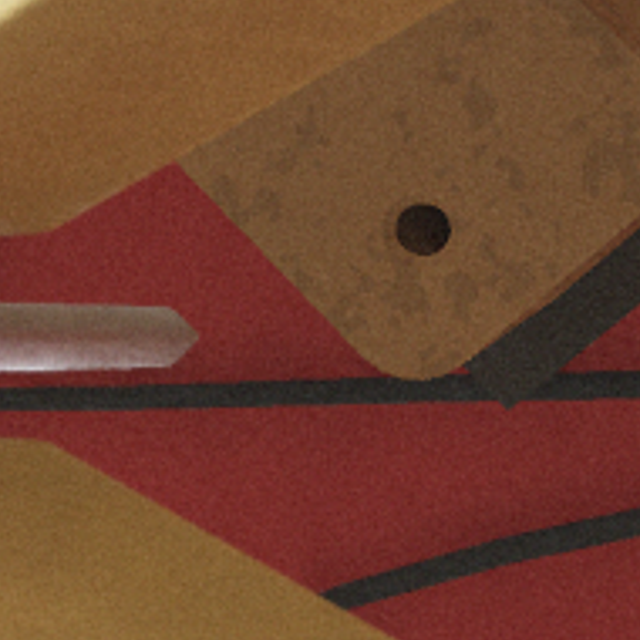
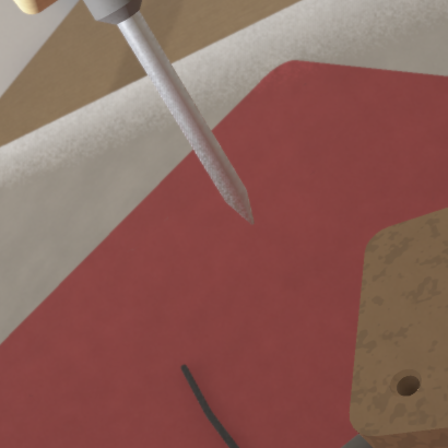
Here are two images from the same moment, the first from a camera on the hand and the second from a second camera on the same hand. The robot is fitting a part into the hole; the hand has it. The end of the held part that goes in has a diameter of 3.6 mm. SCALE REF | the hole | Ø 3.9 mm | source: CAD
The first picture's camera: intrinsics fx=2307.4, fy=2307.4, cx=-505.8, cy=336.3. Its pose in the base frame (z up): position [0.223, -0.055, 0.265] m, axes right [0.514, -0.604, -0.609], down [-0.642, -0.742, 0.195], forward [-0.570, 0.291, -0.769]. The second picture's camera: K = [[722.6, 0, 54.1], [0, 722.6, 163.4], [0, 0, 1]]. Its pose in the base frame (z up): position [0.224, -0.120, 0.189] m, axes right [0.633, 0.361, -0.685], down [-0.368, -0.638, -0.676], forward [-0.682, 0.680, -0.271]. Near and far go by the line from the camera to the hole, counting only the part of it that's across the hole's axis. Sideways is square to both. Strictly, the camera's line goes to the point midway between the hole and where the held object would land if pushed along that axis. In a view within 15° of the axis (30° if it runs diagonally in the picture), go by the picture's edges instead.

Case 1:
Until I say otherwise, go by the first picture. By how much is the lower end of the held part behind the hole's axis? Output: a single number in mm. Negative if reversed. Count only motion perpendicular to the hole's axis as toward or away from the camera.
+1.5
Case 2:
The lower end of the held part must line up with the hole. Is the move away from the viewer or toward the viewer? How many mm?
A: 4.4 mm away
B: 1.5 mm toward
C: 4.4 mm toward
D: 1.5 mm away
B
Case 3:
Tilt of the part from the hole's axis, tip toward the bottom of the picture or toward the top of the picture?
Down
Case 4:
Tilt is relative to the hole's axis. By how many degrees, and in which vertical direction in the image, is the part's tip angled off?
10° down
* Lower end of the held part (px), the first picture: [195, 336]
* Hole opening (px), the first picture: [419, 231]
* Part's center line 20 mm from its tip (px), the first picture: [47, 336]
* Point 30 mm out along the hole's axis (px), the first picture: [276, 306]
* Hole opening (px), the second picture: [405, 383]
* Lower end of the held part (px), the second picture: [252, 223]
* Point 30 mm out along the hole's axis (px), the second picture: [296, 266]
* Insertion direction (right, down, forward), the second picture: [0.69, 0.68, 0.27]
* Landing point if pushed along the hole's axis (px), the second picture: [398, 379]
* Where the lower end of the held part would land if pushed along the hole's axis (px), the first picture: [396, 232]
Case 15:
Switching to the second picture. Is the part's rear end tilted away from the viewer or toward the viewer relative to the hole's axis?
Away
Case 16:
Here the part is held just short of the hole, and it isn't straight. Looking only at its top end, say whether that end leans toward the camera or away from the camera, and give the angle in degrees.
Away from the camera, 3°
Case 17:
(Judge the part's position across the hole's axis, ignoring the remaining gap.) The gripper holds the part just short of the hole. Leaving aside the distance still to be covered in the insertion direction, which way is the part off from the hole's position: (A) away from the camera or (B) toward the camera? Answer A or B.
A
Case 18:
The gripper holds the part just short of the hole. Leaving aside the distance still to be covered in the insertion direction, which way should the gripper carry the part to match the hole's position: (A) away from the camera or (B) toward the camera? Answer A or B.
B
